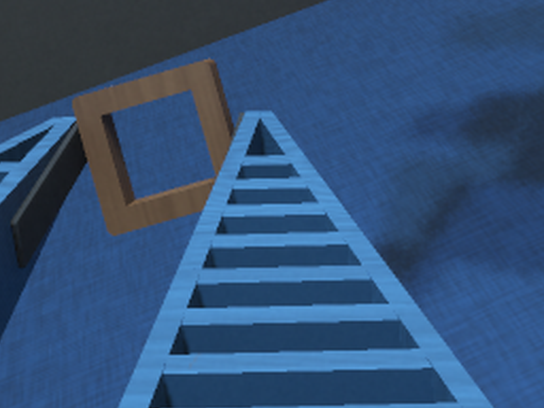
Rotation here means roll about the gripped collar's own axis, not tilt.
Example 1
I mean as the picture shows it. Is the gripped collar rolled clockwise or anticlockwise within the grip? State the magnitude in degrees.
anticlockwise, 14°
